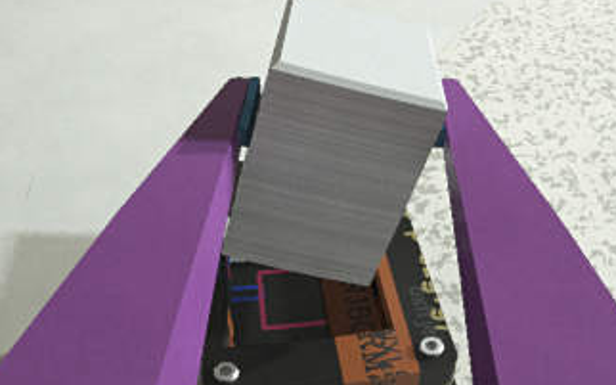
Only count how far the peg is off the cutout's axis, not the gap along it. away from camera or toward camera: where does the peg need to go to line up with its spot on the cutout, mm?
toward camera, 2.9 mm

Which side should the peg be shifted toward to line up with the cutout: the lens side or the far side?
the lens side

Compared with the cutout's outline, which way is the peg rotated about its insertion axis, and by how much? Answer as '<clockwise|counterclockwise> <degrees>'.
clockwise 10

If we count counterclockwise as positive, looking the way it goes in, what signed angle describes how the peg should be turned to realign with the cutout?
10°

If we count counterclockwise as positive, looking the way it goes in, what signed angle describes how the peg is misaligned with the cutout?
-10°

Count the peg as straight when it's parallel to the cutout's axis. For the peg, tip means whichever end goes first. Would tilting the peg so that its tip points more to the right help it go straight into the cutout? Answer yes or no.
yes

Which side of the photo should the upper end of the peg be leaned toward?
The left.

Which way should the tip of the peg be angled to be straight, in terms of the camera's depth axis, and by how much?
Away from the camera, 2°

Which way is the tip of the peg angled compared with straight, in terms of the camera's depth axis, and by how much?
Toward the camera, 2°

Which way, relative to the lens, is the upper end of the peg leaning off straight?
Away from the lens

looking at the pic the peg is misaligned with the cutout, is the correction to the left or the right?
to the left

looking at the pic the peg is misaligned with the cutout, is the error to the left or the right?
to the right

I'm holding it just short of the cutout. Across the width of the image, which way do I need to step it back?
To the left.
